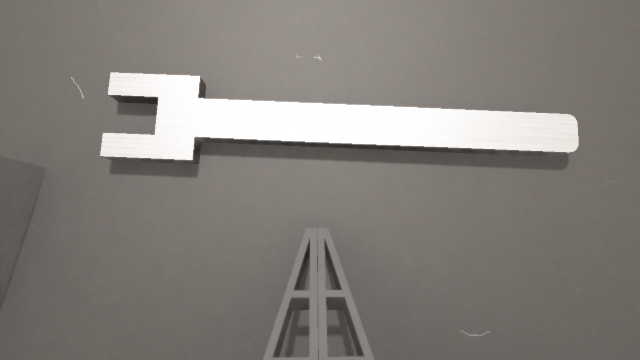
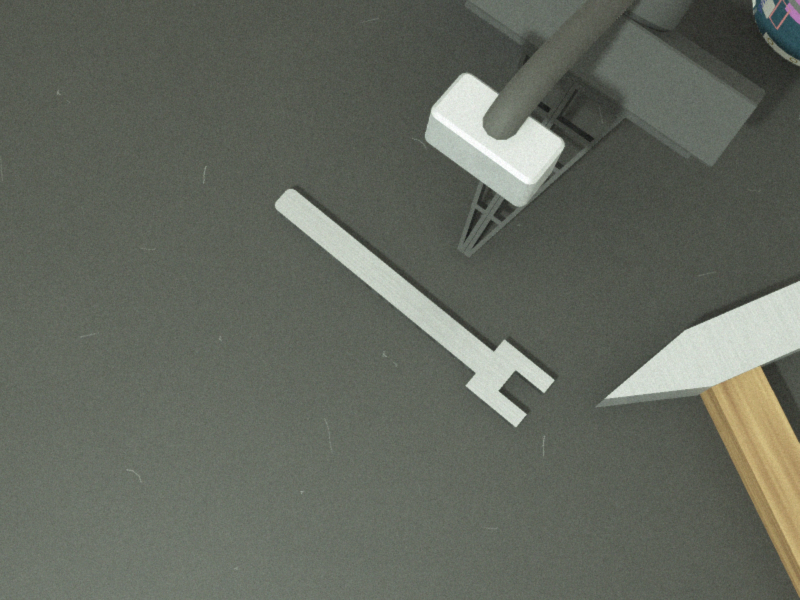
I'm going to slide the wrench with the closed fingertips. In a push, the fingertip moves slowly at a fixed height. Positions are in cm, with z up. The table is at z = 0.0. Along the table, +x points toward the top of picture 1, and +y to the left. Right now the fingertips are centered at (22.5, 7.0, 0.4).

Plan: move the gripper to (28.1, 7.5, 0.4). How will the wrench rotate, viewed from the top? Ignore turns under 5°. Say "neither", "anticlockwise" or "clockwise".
clockwise

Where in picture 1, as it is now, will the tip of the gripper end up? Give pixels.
(303, 75)

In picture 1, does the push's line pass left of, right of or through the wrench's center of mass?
Left of it

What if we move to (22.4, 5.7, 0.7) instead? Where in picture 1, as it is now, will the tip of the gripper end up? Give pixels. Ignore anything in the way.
(356, 235)

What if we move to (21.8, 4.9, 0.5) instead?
(380, 255)

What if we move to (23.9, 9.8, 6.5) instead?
(171, 152)
